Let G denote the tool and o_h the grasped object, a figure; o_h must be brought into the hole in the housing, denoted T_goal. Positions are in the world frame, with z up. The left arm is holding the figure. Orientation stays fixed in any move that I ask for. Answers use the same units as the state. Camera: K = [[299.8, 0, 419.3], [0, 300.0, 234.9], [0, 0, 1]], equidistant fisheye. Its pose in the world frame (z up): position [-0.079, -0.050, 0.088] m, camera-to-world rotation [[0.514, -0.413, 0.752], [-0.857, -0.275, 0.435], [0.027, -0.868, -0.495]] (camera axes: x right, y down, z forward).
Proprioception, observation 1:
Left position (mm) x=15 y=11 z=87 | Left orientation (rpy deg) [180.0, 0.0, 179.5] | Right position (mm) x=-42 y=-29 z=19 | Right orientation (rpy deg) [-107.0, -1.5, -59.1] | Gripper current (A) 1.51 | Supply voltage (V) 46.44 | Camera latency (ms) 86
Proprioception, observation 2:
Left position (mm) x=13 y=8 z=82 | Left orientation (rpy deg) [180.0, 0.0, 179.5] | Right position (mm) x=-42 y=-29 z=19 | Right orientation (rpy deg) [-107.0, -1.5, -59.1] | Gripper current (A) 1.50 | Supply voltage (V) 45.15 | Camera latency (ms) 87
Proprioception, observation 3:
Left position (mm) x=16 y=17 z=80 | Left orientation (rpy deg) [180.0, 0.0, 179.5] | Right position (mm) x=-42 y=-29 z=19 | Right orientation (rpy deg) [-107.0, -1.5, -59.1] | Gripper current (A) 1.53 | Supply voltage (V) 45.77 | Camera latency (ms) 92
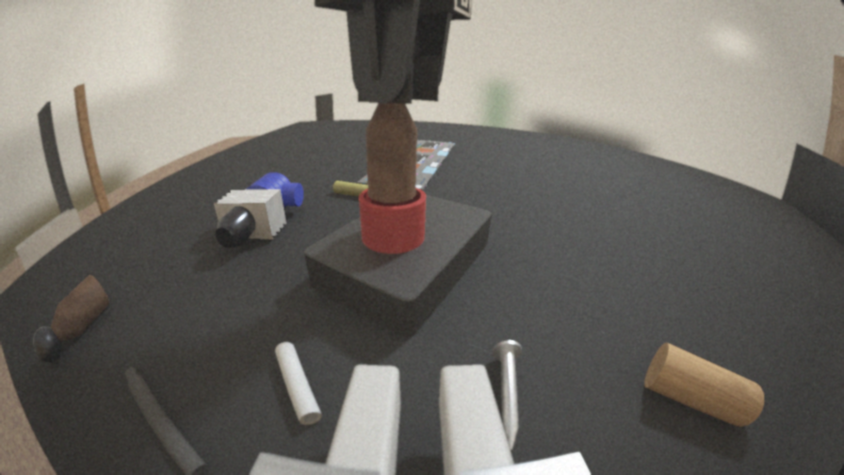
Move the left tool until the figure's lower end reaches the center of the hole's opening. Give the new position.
x=16 y=17 z=80
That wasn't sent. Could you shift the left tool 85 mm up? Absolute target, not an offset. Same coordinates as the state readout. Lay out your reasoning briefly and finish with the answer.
Now at x=16 y=17 z=80
Move by x=0 y=0 z=85
x: 16 + 0 = 16
y: 17 + 0 = 17
z: 80 + 85 = 165
So: x=16 y=17 z=165
